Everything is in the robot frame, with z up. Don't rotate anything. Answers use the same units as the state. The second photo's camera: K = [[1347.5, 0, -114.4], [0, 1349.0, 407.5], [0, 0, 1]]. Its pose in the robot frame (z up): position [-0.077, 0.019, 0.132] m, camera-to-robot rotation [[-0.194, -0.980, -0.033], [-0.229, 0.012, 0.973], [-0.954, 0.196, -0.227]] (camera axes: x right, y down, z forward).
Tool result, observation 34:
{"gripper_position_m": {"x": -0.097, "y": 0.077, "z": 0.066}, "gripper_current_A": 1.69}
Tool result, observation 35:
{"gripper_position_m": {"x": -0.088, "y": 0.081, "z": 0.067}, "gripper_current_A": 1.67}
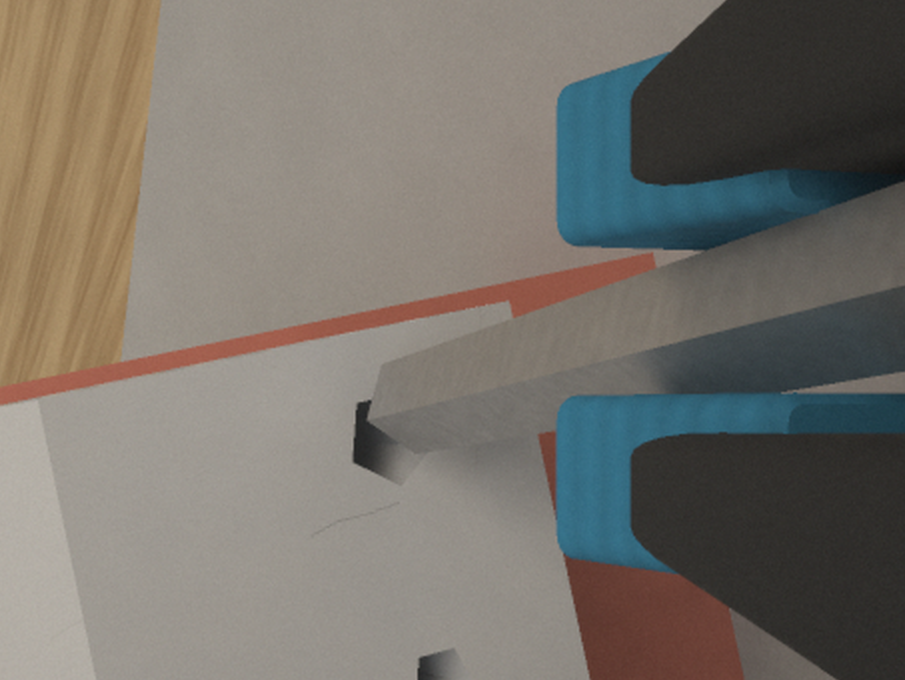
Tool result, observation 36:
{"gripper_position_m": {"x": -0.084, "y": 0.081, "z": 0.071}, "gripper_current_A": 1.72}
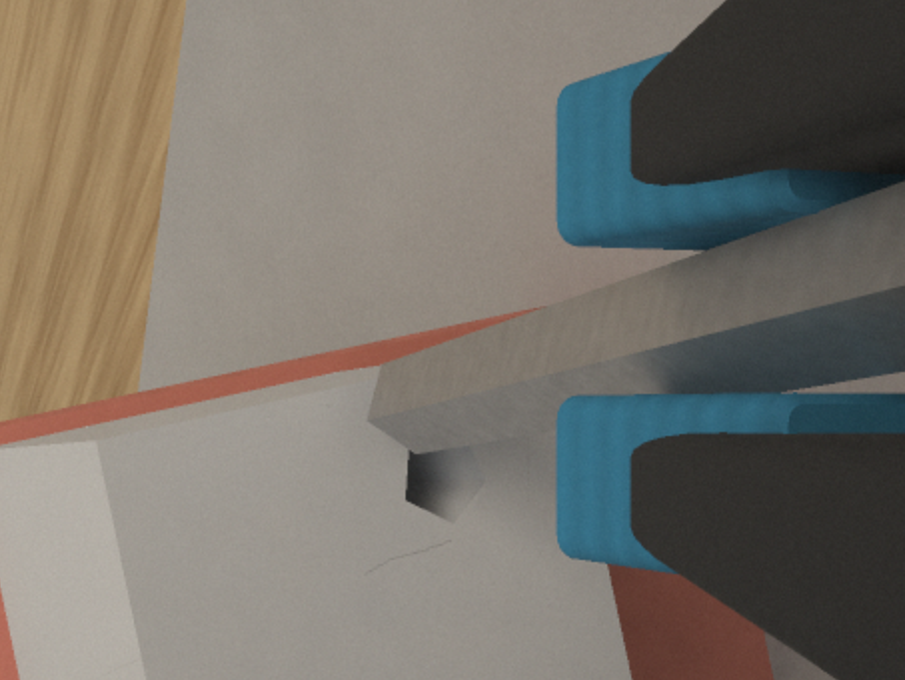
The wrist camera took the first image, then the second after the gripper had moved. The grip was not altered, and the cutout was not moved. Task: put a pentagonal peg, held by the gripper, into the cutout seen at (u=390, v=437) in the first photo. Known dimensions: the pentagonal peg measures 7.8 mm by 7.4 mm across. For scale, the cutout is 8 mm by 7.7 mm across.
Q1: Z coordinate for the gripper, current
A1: 0.071
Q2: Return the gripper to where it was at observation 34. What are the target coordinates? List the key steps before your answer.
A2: Now at {"x": -0.084, "y": 0.081, "z": 0.071}
Move by {"x": -0.013, "y": -0.004, "z": -0.005}
x: -0.084 - 0.013 = -0.097
y: 0.081 - 0.004 = 0.077
z: 0.071 - 0.005 = 0.066
Final answer: {"x": -0.097, "y": 0.077, "z": 0.066}
